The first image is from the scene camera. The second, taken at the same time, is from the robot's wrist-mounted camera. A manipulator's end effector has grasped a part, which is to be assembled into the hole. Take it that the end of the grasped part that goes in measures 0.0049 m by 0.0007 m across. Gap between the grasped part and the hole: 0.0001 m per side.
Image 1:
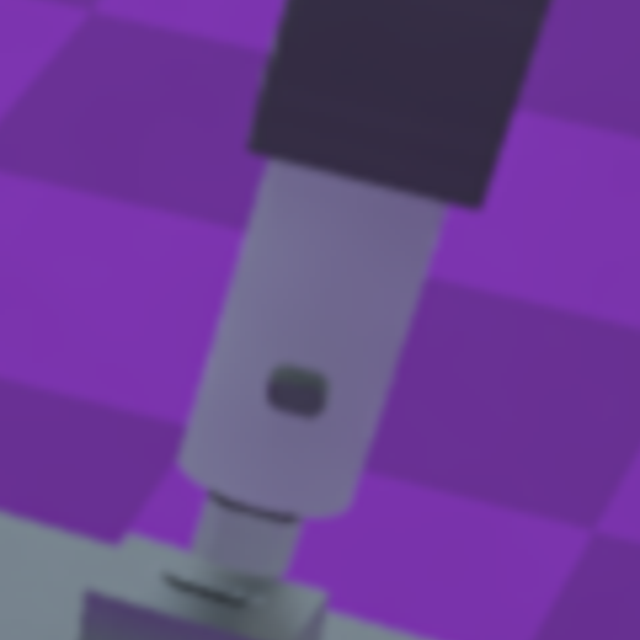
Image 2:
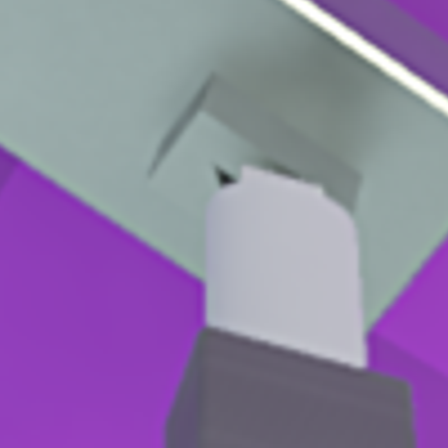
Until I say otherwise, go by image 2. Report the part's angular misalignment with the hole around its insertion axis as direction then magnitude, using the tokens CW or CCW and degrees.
CCW 16

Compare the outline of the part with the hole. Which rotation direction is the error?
Counterclockwise

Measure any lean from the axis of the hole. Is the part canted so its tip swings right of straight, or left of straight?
Left

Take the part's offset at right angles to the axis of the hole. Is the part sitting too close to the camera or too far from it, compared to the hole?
Too close

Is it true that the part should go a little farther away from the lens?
Yes

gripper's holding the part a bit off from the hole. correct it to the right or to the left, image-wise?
to the left
